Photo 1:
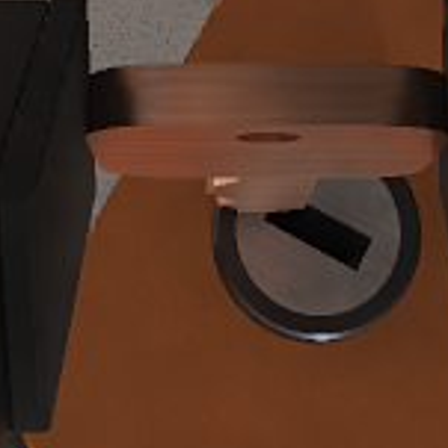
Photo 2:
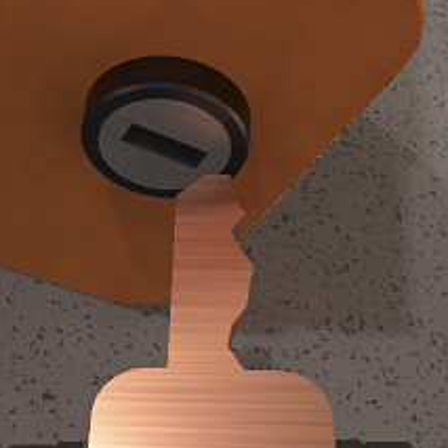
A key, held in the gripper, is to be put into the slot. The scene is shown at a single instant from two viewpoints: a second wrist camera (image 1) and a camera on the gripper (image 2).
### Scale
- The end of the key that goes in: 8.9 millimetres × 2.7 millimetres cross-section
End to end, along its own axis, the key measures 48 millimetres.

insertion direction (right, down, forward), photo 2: [0.07, -0.83, 0.55]
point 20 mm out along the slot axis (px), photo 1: [342, 196]
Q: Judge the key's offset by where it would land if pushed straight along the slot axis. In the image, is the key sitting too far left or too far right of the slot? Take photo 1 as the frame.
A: Left
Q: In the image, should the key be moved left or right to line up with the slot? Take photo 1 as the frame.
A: Right
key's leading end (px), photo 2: [217, 183]
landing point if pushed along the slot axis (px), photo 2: [219, 163]
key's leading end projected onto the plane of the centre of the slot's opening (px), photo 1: [250, 201]
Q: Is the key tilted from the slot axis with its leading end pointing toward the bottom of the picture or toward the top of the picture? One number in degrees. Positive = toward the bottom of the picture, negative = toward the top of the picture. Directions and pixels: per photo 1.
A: -1
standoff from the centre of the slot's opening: 2.9 mm
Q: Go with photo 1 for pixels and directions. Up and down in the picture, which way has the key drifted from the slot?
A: Up
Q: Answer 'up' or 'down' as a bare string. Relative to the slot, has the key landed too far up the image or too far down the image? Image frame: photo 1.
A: up
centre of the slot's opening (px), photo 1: [318, 229]
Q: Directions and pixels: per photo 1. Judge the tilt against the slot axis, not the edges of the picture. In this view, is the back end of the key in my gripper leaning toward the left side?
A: Yes
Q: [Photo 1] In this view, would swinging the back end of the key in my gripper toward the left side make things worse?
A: Yes
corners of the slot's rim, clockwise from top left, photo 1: [280, 188], [372, 238], [356, 271], [263, 220]
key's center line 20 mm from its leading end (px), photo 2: [214, 332]
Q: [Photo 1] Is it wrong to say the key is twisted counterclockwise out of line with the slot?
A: No
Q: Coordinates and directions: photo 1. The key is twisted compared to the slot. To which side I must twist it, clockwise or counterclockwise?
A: Clockwise
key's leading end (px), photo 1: [252, 196]
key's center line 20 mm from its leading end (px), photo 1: [258, 163]
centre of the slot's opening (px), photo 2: [164, 146]
